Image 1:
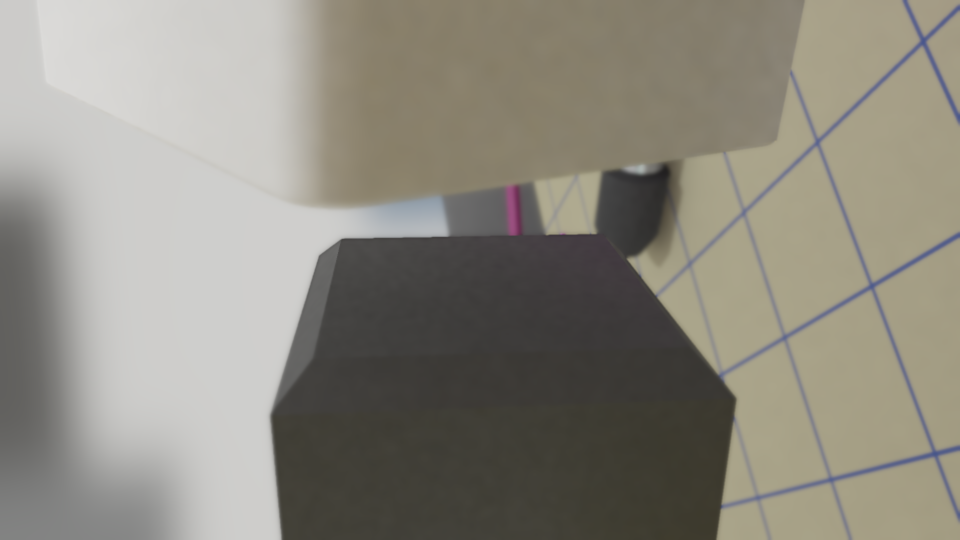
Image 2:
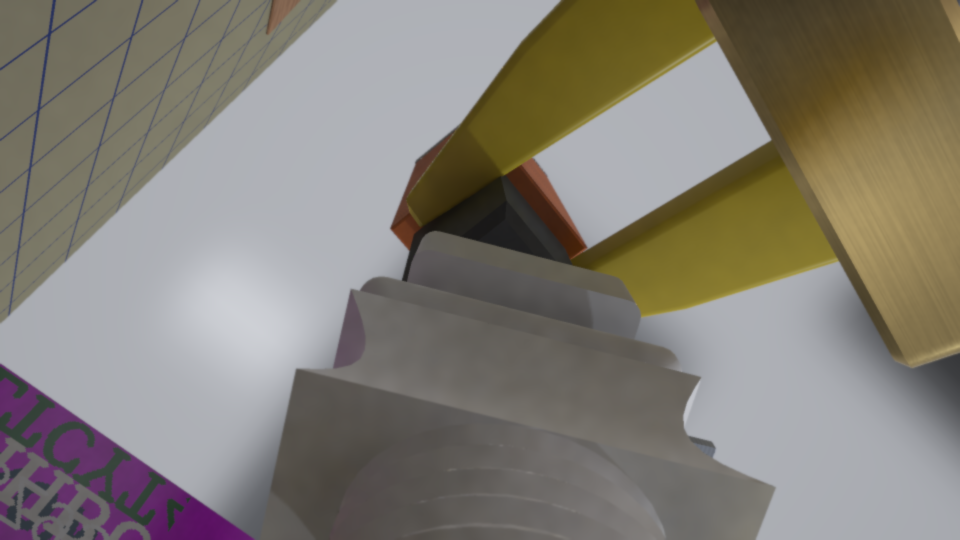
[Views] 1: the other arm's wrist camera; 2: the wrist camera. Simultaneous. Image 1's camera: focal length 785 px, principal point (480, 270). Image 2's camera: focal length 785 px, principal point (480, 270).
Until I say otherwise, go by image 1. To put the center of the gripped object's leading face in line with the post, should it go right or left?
Right

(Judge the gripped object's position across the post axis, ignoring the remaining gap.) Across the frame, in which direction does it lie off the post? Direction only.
left

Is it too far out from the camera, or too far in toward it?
Too far out from the camera, 3.1 mm.

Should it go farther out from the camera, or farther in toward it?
Farther in toward the camera, 3.1 mm.

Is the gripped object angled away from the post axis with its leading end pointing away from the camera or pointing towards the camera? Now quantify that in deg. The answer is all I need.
0 degrees

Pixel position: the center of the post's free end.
(486, 283)

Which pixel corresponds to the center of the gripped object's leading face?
(408, 112)

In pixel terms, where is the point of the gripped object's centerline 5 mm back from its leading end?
(412, 28)

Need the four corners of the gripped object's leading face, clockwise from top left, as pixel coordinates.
(36, 82), (446, 73), (792, 143), (309, 218)

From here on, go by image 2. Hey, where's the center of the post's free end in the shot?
(496, 297)

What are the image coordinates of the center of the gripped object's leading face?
(500, 350)

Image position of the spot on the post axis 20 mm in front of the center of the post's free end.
(501, 340)

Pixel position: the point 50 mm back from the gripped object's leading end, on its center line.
(502, 521)

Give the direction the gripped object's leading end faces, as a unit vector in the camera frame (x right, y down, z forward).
[0.02, -0.24, 0.97]

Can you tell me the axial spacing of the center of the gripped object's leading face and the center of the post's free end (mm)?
10.1 mm

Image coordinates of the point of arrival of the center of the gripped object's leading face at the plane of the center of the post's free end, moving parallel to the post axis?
(498, 328)

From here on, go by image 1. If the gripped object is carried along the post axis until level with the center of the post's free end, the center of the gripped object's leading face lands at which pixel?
(411, 266)
